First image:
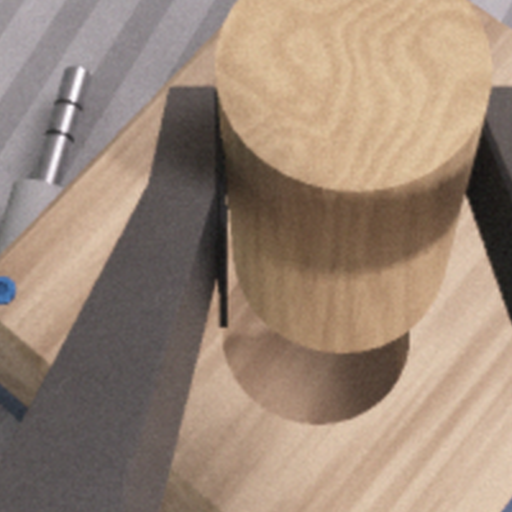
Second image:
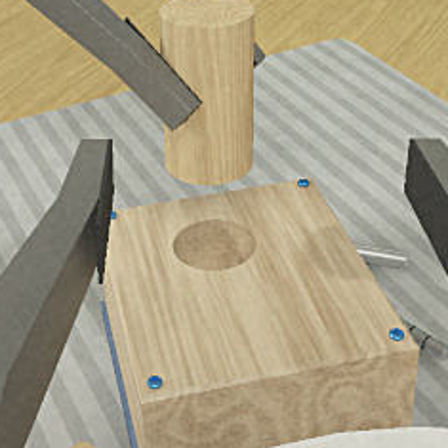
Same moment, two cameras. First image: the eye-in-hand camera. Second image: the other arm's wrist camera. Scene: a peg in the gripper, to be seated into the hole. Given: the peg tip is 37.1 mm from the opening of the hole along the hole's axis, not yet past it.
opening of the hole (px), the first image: (315, 331)
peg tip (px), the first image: (339, 249)
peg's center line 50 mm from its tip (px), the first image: (350, 93)
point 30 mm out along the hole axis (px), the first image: (325, 267)
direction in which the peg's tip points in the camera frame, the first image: [0.05, 0.46, 0.89]
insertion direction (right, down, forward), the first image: [0.01, 0.47, 0.89]
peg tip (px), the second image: (208, 162)
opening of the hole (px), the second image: (214, 244)
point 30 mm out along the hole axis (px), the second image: (211, 177)
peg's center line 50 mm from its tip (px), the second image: (206, 30)
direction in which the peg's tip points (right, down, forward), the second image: [0.03, 0.88, 0.48]
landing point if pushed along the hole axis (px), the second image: (212, 246)
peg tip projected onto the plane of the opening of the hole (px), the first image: (324, 330)
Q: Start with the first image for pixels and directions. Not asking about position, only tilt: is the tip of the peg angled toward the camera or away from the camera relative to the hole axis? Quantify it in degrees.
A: away, 1 degree
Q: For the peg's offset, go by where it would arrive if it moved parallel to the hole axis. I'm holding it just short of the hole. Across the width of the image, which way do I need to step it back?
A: To the left.
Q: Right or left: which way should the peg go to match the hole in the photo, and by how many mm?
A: Left, 2 mm
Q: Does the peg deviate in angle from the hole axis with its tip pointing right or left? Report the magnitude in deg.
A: right, 2 degrees
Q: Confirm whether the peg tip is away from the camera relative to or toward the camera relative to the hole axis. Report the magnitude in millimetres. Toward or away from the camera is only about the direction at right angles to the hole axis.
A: 0 mm
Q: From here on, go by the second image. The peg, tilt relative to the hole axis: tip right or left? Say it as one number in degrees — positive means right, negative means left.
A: -1
